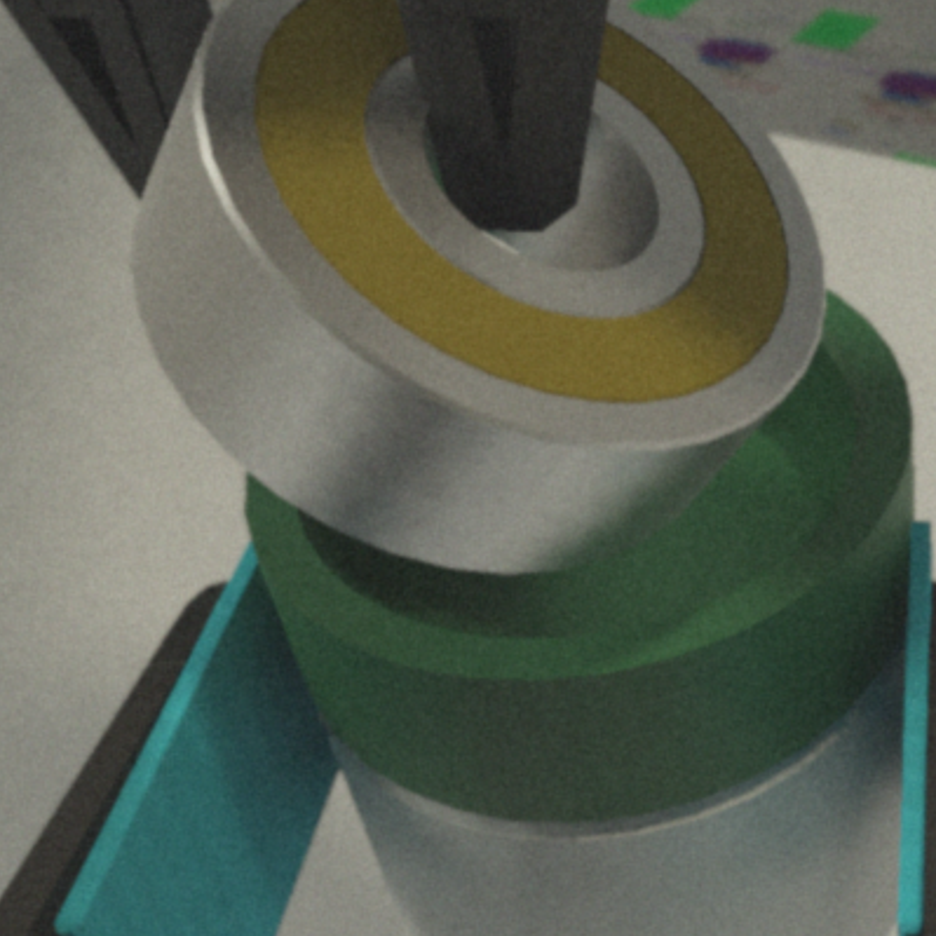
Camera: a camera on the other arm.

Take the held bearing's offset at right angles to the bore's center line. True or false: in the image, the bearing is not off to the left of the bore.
False

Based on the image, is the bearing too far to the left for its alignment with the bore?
Yes

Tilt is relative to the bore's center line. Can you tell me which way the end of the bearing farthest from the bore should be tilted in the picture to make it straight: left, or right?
Left

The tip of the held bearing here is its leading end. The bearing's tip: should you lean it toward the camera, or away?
toward

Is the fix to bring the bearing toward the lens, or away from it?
Away from the lens, 3.2 mm.

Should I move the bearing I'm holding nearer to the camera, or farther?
I should move it farther.

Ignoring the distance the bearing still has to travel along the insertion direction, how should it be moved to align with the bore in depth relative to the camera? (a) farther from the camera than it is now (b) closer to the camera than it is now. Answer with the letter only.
a
